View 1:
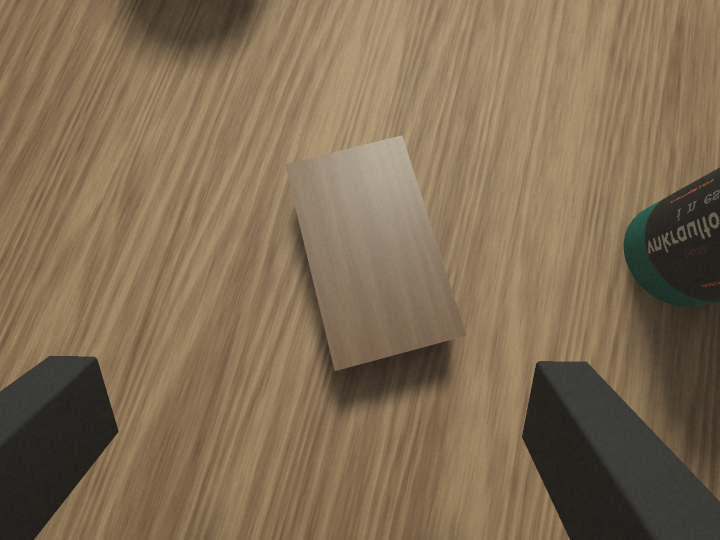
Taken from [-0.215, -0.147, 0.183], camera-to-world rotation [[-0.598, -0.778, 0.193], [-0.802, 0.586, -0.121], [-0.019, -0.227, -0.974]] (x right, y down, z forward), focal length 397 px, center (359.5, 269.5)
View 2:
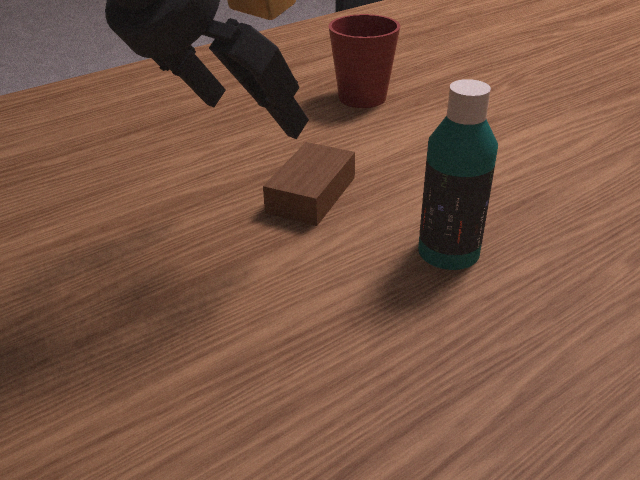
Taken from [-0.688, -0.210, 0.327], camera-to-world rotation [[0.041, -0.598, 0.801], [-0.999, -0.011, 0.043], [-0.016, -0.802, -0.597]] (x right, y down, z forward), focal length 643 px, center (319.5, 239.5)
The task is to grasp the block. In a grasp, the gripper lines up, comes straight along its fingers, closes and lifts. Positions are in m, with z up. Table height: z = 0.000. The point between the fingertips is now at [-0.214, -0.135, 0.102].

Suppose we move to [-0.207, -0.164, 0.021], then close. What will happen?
It's held firmly, and lifts cleanly.

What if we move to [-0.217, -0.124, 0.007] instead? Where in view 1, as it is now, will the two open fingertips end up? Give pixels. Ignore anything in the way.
[231, 398] and [424, 400]
